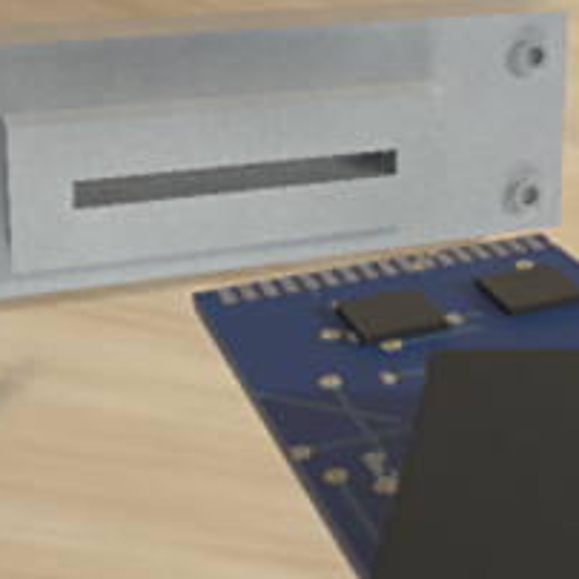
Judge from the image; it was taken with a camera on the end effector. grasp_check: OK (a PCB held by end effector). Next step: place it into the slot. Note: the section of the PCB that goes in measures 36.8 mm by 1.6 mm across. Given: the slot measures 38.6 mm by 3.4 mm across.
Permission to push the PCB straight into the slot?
Not yet. Shift the PCB 6 mm to the left. Then push it straight in.
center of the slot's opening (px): [242, 178]
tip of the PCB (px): [375, 267]
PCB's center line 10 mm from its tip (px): [412, 305]
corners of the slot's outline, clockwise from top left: [72, 181], [397, 149], [396, 175], [73, 209]
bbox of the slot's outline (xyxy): [72, 149, 397, 209]
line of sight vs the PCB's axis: 30°
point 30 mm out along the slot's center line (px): [315, 268]
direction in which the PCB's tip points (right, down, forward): [-0.44, -0.21, 0.87]
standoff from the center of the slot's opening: 32 mm
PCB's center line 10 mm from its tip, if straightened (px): [410, 305]
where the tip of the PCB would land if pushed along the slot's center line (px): [289, 172]
